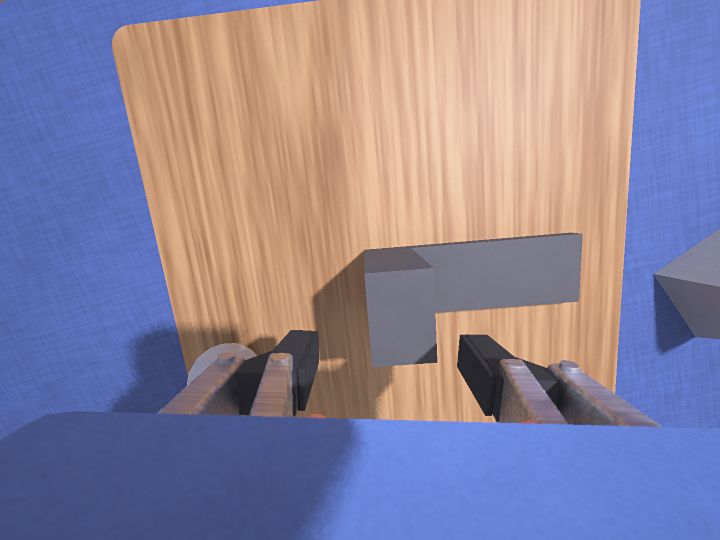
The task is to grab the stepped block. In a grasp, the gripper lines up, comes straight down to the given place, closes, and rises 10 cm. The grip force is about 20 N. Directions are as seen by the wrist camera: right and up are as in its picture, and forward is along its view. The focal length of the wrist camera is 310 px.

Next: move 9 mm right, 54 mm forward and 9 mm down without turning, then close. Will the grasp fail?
Yes.

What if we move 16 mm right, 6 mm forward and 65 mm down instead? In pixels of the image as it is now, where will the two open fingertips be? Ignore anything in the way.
(361, 507) and (494, 511)

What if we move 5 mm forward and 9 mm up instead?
(320, 320) and (454, 323)

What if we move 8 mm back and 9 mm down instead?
(317, 380) and (466, 383)

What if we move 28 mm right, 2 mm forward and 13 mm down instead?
(393, 378) and (530, 382)
